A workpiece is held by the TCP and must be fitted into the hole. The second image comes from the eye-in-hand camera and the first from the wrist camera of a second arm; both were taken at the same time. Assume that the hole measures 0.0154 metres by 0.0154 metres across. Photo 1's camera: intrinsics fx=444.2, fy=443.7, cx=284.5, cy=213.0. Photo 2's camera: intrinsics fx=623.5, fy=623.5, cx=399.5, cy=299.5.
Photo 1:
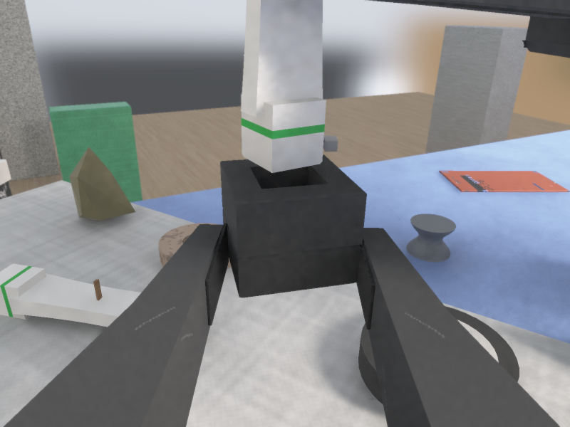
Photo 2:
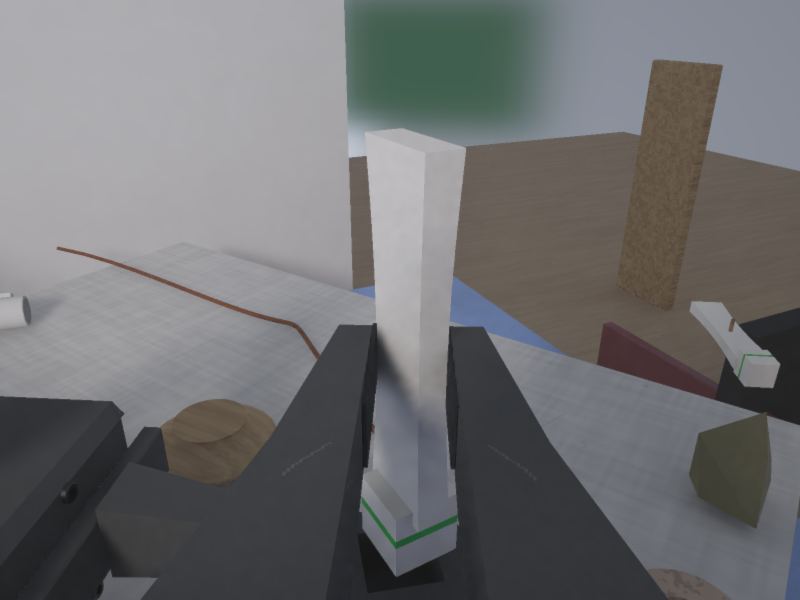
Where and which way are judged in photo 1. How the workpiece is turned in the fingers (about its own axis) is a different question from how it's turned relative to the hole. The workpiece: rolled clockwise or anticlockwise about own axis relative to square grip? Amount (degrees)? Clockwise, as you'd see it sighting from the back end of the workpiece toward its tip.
31 degrees anticlockwise
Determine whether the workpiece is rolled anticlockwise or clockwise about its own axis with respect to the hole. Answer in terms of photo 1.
Anticlockwise
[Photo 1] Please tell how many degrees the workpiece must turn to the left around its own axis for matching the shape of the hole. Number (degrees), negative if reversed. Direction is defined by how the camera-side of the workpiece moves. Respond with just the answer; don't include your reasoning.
19
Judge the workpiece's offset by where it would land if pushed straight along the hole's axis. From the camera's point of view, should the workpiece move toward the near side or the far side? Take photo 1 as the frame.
Toward the near side.
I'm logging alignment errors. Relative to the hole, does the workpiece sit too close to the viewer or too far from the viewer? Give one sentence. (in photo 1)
It sits too far from the viewer.
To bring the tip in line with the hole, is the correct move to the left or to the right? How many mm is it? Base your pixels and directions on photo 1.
1.4 mm right
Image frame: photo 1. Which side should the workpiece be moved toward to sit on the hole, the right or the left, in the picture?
right
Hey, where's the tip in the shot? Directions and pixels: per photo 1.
(281, 160)
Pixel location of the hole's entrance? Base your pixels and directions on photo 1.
(287, 174)
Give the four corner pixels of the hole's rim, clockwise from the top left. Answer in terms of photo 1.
(249, 166), (308, 163), (328, 183), (261, 189)
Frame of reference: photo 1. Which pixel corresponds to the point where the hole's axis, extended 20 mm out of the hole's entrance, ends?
(288, 89)
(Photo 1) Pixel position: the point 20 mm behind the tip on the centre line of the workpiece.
(283, 73)
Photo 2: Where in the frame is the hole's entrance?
(399, 556)
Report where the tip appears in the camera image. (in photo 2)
(408, 540)
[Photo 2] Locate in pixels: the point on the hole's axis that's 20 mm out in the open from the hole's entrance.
(399, 479)
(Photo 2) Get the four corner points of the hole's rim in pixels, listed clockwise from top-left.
(356, 533), (427, 523), (445, 580), (367, 593)
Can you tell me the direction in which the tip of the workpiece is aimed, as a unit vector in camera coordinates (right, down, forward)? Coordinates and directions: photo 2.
[0.00, 0.90, 0.43]
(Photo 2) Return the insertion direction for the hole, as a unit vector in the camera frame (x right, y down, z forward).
[0.00, 0.91, 0.41]
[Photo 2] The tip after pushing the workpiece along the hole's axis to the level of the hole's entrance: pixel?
(408, 551)
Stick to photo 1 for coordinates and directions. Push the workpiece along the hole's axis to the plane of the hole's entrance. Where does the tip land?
(281, 172)
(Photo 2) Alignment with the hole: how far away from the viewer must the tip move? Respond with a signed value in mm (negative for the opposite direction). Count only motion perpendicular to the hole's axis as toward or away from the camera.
-1.3
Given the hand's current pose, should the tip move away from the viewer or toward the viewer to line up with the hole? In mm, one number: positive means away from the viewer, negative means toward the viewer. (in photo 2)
-1.3
